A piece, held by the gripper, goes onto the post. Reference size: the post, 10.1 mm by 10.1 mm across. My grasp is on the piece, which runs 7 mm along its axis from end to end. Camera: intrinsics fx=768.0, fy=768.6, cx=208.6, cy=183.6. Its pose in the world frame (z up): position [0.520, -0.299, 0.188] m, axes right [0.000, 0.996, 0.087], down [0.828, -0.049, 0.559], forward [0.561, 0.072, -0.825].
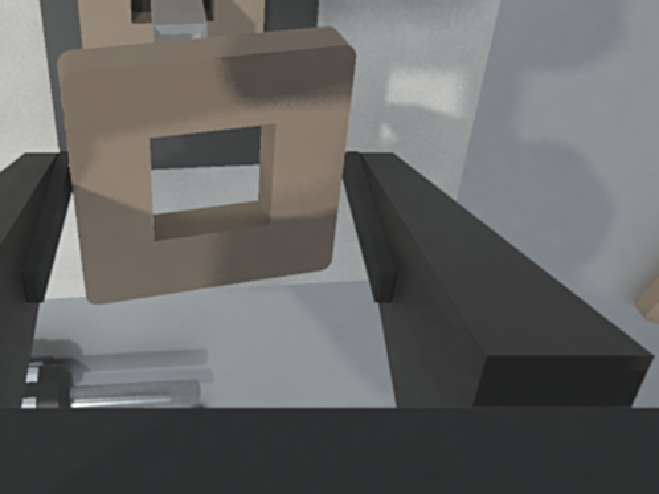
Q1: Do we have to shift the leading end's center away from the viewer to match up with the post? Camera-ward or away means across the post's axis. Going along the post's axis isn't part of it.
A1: No
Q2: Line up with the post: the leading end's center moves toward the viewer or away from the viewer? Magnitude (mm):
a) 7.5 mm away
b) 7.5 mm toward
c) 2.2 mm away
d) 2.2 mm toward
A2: b
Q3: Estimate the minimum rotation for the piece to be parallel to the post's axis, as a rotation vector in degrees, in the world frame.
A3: [8, 0, 0]
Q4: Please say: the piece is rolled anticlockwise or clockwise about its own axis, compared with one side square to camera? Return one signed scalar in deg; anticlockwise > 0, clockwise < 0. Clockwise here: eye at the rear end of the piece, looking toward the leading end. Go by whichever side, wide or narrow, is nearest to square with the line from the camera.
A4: -18.4
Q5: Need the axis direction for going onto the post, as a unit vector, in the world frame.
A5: [0.00, 0.00, -1.00]
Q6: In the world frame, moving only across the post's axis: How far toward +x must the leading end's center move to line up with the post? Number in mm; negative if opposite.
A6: -7.3
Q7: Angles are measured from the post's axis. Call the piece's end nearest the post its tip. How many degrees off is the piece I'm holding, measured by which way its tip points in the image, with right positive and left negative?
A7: -7.7°
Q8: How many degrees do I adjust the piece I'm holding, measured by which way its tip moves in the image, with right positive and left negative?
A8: 7.7°
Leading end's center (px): (203, 159)
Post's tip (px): (181, 52)
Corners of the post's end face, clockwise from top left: (161, 34), (200, 33), (200, 69), (162, 70)
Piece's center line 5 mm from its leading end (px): (209, 176)
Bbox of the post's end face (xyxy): [161, 33, 200, 70]
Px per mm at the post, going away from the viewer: 4.9
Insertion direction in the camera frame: [-0.09, -0.56, 0.82]
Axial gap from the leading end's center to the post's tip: 26.9 mm
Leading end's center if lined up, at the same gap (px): (190, 122)
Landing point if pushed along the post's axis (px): (192, 86)
